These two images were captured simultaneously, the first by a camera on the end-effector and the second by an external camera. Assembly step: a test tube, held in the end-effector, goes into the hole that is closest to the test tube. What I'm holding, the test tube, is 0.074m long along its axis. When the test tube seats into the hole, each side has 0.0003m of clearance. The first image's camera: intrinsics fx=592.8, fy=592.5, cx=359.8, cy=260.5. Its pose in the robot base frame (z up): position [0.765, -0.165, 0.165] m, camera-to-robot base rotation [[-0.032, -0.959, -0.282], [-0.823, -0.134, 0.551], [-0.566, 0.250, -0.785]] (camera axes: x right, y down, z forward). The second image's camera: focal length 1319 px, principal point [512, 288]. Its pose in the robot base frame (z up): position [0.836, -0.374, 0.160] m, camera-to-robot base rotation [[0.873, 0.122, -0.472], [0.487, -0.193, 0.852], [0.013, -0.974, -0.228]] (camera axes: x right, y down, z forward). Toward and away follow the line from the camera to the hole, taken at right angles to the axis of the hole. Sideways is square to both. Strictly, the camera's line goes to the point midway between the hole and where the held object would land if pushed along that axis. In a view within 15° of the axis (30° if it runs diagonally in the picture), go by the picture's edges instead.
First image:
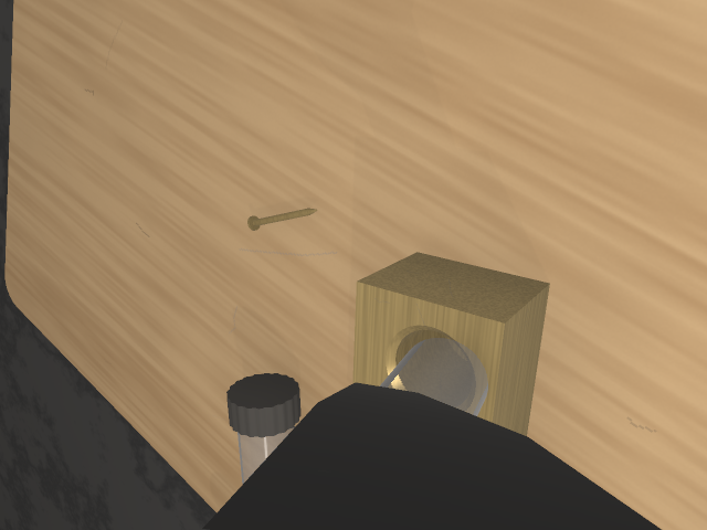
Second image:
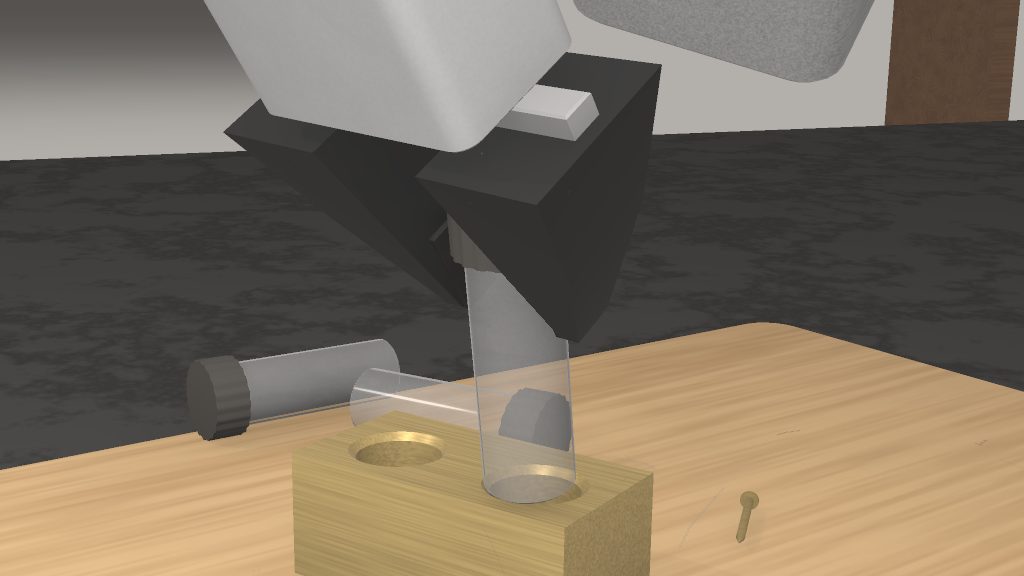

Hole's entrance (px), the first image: [428, 373]
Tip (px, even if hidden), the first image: [445, 377]
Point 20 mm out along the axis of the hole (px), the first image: [390, 405]
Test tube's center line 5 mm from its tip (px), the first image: [439, 385]
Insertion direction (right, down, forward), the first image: [0.57, -0.25, 0.79]
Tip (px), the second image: [530, 481]
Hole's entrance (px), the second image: [535, 484]
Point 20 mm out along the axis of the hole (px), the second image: [536, 408]
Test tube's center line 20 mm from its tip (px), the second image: [524, 410]
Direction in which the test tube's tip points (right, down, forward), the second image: [0.07, 0.92, 0.38]
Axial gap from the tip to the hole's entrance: 3.2 mm
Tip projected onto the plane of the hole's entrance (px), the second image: [529, 493]
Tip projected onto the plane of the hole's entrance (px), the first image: [450, 372]
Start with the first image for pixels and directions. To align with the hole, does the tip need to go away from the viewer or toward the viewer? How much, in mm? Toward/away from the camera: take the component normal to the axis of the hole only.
5.8 mm away
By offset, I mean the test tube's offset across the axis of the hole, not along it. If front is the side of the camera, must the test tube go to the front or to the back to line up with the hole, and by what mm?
To the back, 5.8 mm.
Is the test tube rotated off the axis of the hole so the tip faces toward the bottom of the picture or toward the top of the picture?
Up
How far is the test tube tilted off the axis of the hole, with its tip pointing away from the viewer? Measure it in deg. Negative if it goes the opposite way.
7
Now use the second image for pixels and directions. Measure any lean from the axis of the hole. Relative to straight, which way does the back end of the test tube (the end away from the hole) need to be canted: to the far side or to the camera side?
Far side
